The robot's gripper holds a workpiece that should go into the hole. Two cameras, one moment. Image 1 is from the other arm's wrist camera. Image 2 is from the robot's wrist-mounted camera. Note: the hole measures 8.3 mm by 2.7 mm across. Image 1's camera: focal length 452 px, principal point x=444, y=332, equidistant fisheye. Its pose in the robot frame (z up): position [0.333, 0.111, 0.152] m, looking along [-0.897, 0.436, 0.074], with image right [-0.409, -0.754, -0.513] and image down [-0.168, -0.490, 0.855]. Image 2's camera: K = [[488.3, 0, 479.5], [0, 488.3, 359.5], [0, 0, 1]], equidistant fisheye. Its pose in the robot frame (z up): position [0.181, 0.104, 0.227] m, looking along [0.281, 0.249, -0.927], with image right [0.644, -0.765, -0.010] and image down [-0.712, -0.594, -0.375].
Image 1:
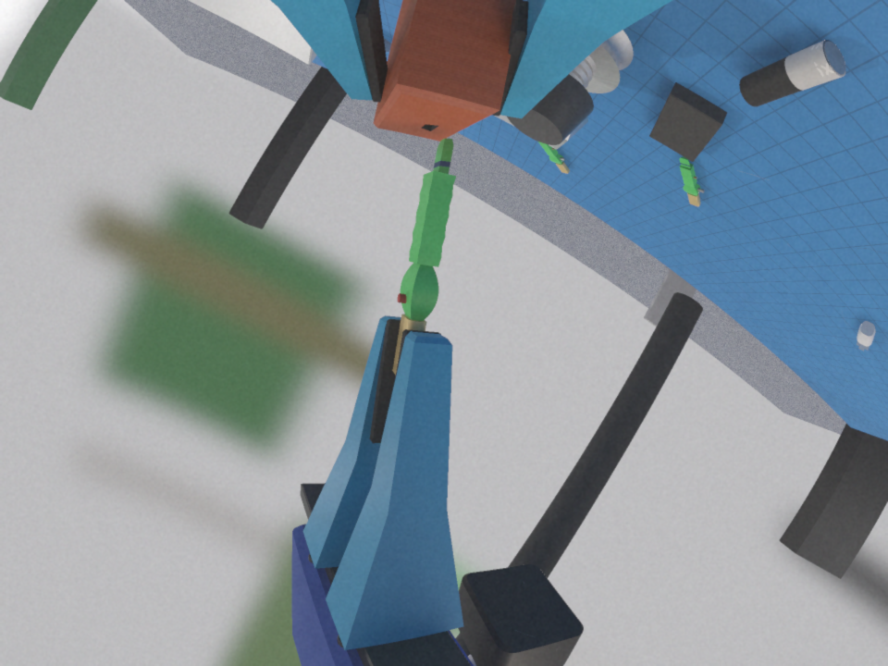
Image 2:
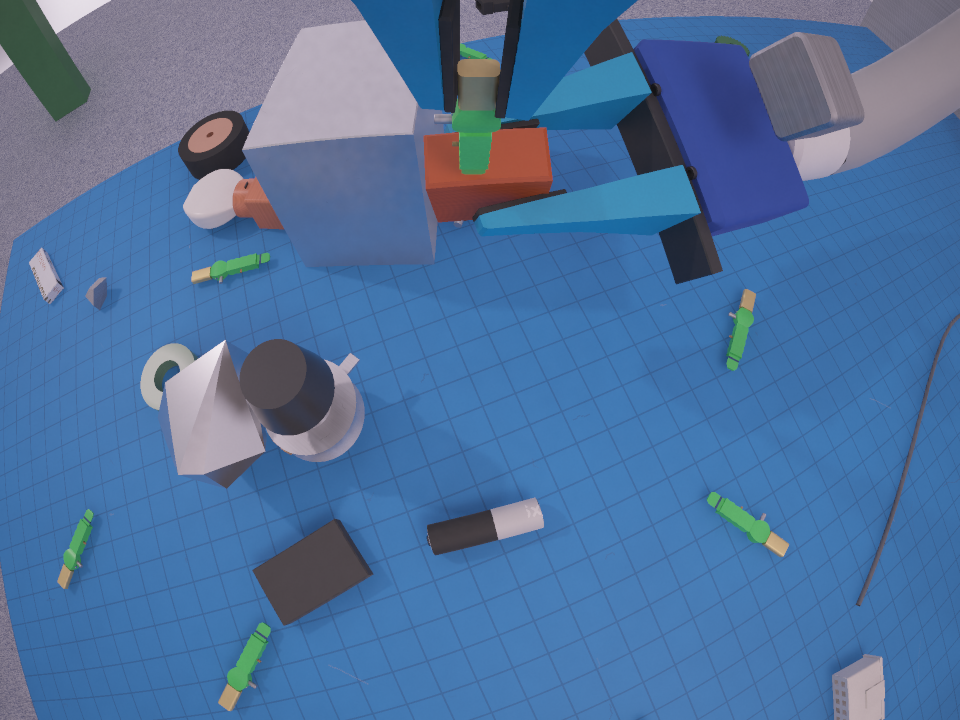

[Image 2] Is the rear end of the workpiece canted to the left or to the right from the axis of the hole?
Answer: Right

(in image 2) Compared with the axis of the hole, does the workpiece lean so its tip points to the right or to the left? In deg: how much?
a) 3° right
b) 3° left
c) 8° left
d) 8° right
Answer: b

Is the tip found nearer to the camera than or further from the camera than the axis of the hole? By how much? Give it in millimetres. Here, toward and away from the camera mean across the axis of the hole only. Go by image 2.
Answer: Nearer, 4.3 mm
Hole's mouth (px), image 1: x=428, y=127
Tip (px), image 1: x=445, y=140
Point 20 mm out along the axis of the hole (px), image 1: x=411, y=215
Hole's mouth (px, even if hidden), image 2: x=473, y=161
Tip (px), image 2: x=473, y=172
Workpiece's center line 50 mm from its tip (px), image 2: x=478, y=77
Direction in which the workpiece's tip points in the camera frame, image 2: [-0.03, 0.01, 1.00]
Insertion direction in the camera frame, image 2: [0.02, 0.01, 1.00]
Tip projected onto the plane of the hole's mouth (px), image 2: x=473, y=174
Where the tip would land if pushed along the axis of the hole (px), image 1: x=447, y=131

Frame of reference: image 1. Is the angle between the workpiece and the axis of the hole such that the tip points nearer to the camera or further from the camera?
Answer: Further

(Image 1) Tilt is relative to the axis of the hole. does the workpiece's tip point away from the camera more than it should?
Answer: yes
